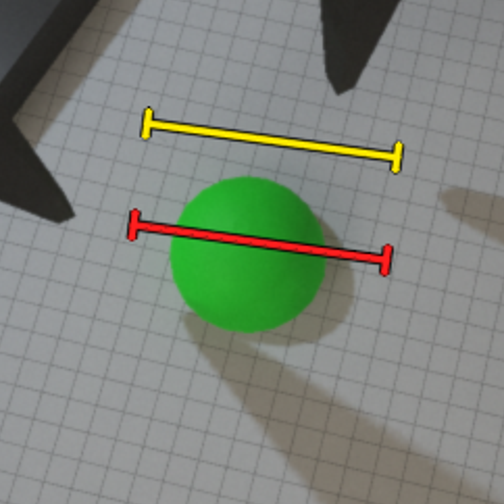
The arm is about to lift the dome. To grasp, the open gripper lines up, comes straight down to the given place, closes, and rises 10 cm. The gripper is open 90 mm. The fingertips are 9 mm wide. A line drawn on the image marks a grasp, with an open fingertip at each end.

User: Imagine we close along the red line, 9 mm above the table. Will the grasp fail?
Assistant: No.
